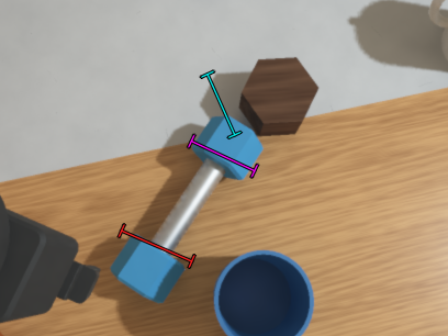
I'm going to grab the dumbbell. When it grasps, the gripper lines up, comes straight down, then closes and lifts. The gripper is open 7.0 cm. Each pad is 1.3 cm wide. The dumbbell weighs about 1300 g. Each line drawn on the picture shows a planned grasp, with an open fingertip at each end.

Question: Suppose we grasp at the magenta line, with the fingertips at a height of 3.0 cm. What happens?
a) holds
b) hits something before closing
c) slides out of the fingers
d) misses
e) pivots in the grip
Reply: c
